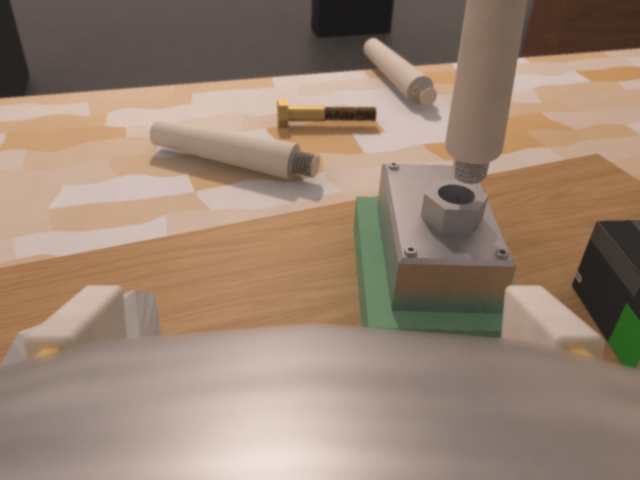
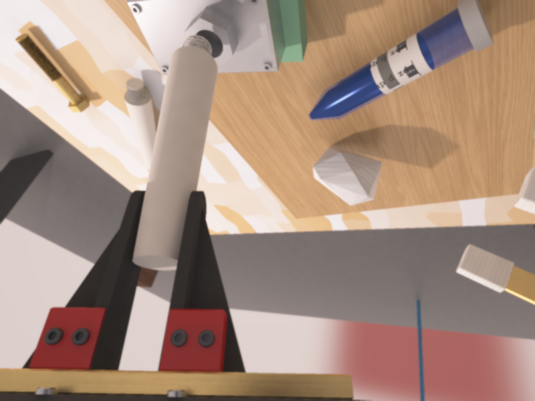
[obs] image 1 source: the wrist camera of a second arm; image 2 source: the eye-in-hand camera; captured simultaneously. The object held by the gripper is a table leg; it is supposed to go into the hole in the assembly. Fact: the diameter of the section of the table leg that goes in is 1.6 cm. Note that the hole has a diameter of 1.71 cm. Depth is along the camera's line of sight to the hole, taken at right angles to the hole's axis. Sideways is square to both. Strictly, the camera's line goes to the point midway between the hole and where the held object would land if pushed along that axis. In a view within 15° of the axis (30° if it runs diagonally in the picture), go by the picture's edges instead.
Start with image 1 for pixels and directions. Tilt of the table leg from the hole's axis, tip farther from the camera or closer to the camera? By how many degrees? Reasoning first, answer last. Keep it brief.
If it were straight, the table leg would be seen about 61° from end-on
It's seen about 49° from end-on
Its rear end leans 61 - 49 = 12° closer to the camera, so its tip points farther from the camera
Answer: farther, 12 deg
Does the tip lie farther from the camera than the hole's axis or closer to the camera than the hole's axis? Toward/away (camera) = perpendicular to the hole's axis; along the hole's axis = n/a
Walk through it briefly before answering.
Image 1: tip at (469, 173), hole at (456, 194)
Image 2: tip at (197, 47), hole at (208, 44)
Let g be the gap along the axis, d the offset away from image 1's camera, and s the offset to the right in image 1
s ≈ 3.6 mm
In image 1 it looks 10.2 mm out along the axis: 0.86 g + 0.52 d = 10.2
In image 2 it looks -4.1 mm across the axis (right is positive): -0.9 d - 0.45 s = -4.1
Solving: g = 10.2 mm, d = 2.8 mm
Answer: farther
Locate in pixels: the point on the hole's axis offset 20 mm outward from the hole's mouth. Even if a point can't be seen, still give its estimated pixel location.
(464, 155)
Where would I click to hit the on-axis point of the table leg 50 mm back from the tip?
(484, 76)
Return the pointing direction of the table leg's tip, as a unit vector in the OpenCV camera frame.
[0.07, 0.67, 0.74]
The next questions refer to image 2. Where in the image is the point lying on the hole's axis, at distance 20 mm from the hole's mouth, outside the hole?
(197, 65)
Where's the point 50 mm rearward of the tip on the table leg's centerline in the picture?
(185, 115)
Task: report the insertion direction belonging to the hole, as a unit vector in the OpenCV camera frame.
[0.21, -0.82, 0.53]
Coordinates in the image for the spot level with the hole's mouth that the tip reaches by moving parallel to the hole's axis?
(203, 37)
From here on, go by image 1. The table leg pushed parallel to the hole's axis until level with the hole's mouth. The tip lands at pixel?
(465, 192)
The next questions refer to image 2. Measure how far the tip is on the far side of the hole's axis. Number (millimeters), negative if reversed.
-1.9
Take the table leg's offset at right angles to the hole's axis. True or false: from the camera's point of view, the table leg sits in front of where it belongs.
True
